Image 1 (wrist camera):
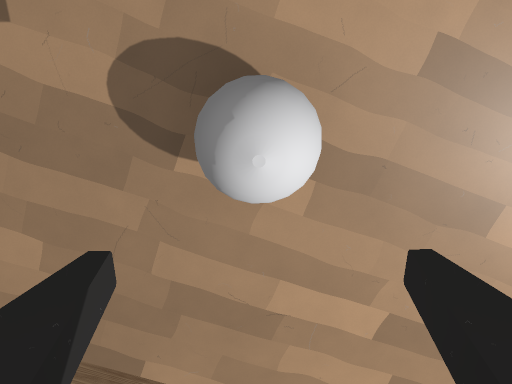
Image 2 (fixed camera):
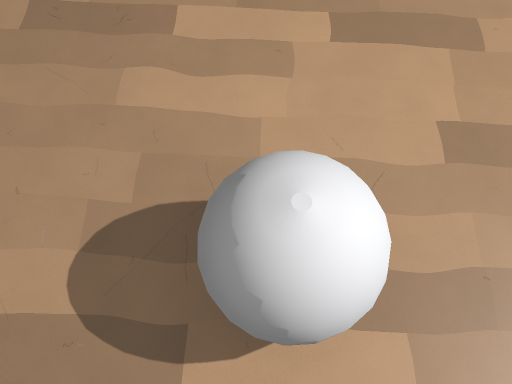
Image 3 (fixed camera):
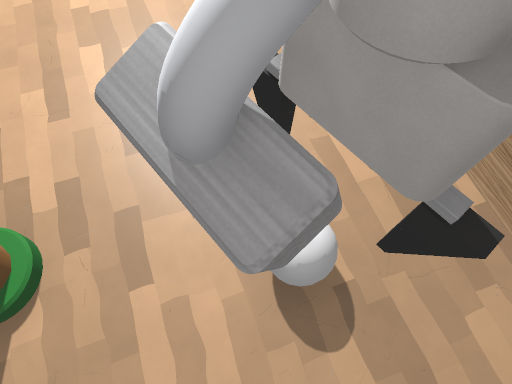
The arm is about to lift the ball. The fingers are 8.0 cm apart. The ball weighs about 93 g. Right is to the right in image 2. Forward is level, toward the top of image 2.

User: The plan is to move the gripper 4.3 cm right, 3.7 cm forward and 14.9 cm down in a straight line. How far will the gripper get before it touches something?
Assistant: About 9.5 cm
